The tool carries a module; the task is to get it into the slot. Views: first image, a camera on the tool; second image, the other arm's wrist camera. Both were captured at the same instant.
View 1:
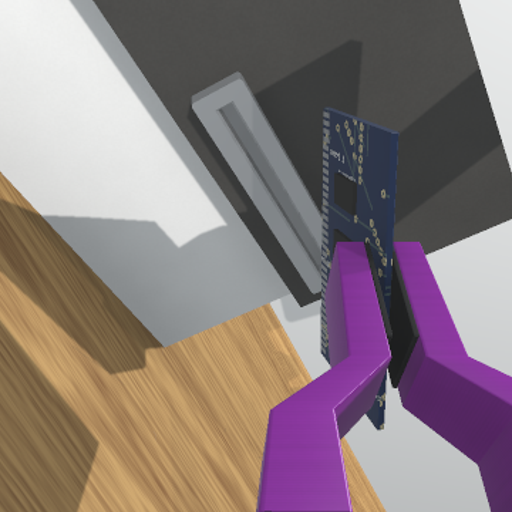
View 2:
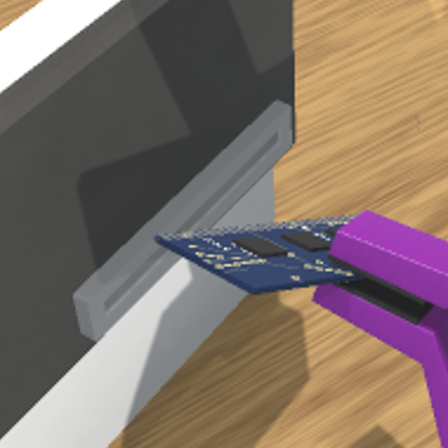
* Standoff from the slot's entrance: 21.4 mm
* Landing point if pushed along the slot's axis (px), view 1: (308, 190)
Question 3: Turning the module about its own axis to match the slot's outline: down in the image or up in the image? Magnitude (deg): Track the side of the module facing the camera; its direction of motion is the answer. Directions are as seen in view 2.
29 degrees down
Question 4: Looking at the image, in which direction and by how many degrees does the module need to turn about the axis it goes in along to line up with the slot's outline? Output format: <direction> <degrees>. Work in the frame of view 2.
counterclockwise 29
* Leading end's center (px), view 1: (324, 237)
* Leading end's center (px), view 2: (272, 226)
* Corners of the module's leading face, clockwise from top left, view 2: (159, 234), (369, 213), (368, 219), (158, 241)
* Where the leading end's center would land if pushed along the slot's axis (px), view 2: (199, 190)
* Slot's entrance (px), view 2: (199, 216)
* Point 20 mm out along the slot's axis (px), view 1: (293, 244)
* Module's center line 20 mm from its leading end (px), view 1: (357, 266)
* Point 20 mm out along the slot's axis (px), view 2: (266, 249)
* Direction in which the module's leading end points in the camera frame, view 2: [-0.69, -0.29, 0.66]
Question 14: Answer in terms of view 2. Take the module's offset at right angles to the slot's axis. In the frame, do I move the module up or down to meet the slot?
down
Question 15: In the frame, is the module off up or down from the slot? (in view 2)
up
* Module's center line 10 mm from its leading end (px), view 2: (299, 239)
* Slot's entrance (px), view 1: (281, 200)
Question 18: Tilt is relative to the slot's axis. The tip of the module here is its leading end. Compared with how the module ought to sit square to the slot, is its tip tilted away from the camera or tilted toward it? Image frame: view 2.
Away from the camera
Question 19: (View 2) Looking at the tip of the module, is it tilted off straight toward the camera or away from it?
Away
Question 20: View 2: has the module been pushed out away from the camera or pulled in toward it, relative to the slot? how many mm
pulled in toward the camera, 6.1 mm
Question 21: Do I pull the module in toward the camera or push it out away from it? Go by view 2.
Push it out away from the camera, 6.1 mm.
